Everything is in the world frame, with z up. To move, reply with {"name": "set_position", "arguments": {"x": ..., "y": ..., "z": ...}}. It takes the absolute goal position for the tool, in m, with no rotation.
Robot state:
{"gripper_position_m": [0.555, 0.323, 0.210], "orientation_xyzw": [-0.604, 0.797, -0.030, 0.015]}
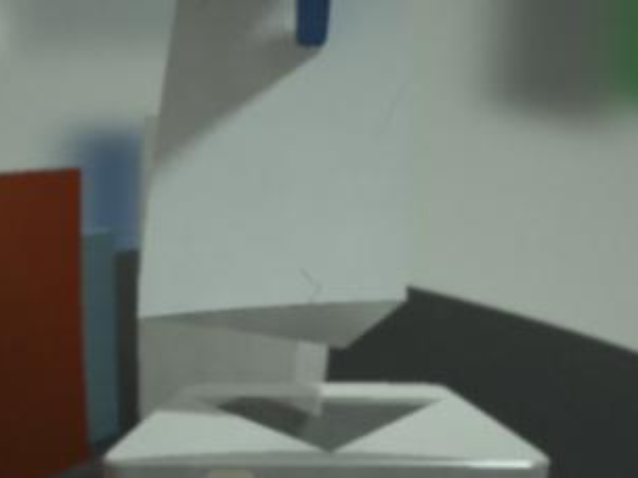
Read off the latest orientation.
[-0.604, 0.797, -0.030, 0.015]
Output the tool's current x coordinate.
0.555
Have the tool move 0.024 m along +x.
{"name": "set_position", "arguments": {"x": 0.579, "y": 0.323, "z": 0.210}}
